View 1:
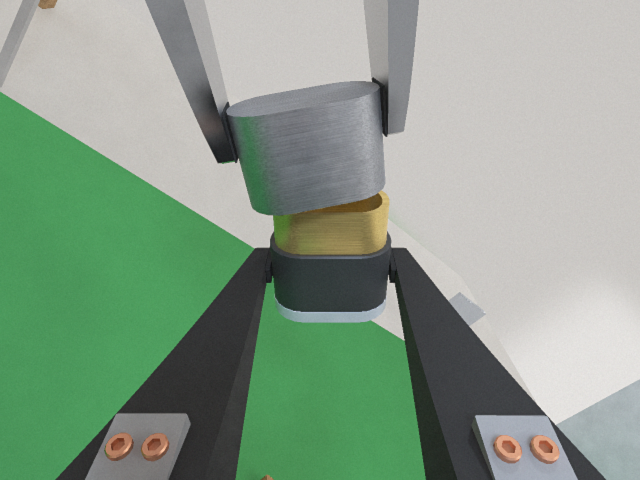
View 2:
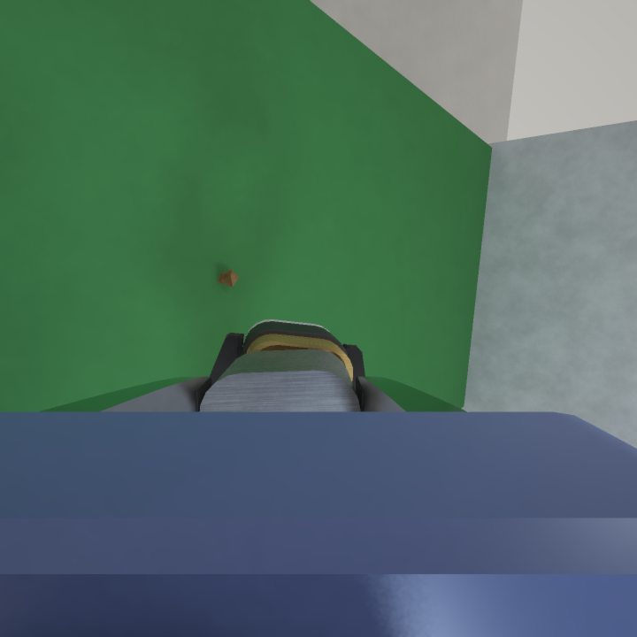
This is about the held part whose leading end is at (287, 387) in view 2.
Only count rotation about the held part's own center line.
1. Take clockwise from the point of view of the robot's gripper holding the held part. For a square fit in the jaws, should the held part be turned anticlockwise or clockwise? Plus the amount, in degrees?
2° clockwise
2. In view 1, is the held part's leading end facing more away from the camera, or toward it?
Away
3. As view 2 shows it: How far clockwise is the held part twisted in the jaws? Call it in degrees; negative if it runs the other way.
-2
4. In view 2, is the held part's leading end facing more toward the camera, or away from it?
Away
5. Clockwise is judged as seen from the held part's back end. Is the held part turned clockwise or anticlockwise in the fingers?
Anticlockwise
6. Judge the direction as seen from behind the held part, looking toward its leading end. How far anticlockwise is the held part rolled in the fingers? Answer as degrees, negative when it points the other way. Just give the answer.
+2
